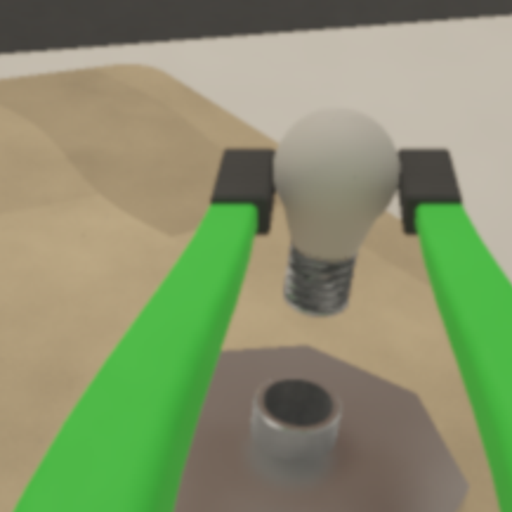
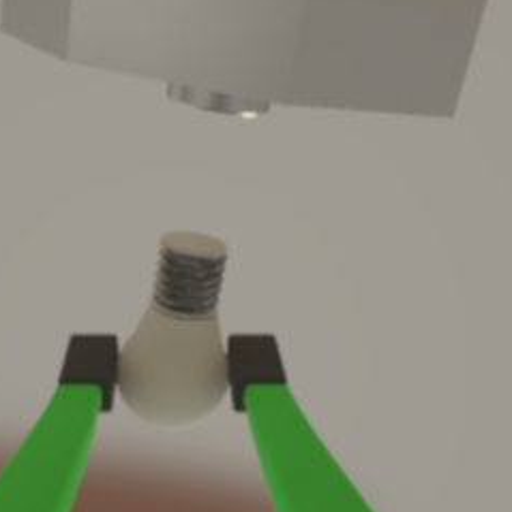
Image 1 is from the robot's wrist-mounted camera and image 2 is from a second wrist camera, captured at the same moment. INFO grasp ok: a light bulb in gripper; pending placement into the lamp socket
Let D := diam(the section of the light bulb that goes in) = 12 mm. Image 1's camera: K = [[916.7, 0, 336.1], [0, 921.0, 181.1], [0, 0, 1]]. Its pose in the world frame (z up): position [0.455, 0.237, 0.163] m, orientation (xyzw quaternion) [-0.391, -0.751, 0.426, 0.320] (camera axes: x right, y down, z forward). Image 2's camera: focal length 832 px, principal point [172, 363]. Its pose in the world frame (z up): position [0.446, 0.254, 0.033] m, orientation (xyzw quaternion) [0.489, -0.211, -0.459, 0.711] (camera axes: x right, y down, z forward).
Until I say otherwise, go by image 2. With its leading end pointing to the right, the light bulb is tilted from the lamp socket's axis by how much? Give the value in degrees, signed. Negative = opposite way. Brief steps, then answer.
Leading end at [194, 241]
30 mm back along its center line: [168, 396]
If it were straight, that would be at [168, 396]
The difference has a component of 0.1 px to the left
At about 5.44 px/mm, that's 0.1 / 5.44 = 0.0 mm
Its rear end leans asin(0.0 / 30) = 0° that way
Final answer: 0
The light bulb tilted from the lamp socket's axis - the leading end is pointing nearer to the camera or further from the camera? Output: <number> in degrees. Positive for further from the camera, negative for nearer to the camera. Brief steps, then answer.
Leading end at [194, 241]
30 mm back along its center line: [168, 396]
If it were straight, that would be at [168, 396]
The difference has a component of 0.1 px further from the camera
At about 2.54 px/mm, that's 0.1 / 2.54 = 0.0 mm
Its rear end leans asin(0.0 / 30) = 0° that way
Final answer: 0
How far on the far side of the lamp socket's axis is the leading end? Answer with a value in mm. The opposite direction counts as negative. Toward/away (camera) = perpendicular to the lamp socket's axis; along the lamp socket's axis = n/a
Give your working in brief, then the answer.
Image 2: leading end at [194, 241], lamp socket at [217, 104]
Image 1: leading end at [315, 299], lamp socket at [298, 401]
Let g be the gap along the axis, d the offset away from image 2's camera, and s the offset to the right in image 2
s ≈ 0.0 mm
In image 2 it looks 22.4 mm out along the axis: 0.99 g - 0.14 d = 22.4
In image 1 it looks 17.5 mm out along the axis: 0.77 g + 0.63 d - 0.09 s = 17.5
Solving: g = 22.6 mm, d = 0.1 mm
Final answer: 0.1
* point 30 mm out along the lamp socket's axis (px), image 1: [321, 263]
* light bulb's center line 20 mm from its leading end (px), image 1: [332, 198]
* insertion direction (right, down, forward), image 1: [-0.15, 0.89, 0.43]
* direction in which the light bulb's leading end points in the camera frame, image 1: [-0.15, 0.89, 0.43]
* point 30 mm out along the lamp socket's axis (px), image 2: [188, 282]
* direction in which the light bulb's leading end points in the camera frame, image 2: [0.15, -0.89, -0.43]
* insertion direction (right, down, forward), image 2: [0.15, -0.89, -0.43]
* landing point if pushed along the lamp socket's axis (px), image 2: [217, 104]
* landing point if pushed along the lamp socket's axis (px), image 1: [298, 401]
